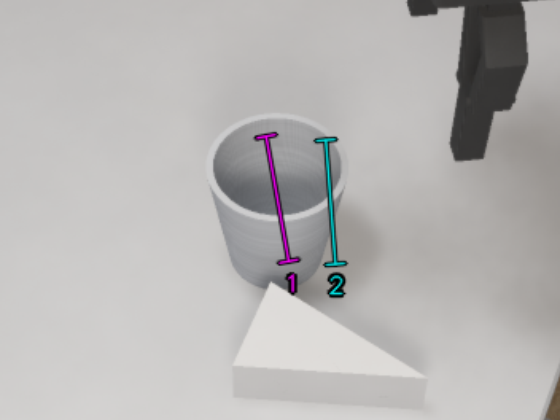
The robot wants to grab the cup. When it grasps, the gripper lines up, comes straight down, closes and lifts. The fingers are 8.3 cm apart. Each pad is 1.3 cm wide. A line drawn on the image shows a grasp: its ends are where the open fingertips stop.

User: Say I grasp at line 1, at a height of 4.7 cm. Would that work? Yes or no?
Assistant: Yes
